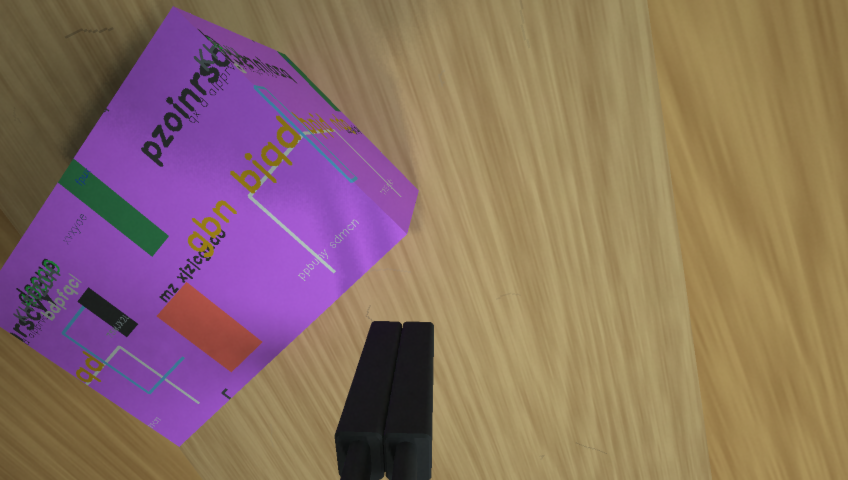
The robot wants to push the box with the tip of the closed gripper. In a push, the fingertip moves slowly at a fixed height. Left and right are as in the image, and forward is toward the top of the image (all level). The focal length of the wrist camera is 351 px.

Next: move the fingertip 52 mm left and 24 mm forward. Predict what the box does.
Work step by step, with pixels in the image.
The push goes from (402, 338) to (217, 261).
In the image, it goes mostly left.
The center of mass is at (235, 239). Projected to the push's height, it's at (206, 256).
The push's line passes through the center of mass.
Pushing left, through the center of mass, slides it with almost no turn.
Answer: It slides along with almost no turn.

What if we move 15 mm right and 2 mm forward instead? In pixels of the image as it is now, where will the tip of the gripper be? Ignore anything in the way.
(451, 334)

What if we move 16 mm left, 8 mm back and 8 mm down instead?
(356, 345)

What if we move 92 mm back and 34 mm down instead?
(413, 461)

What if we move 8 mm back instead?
(403, 359)

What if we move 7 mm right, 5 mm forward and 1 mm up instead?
(425, 326)
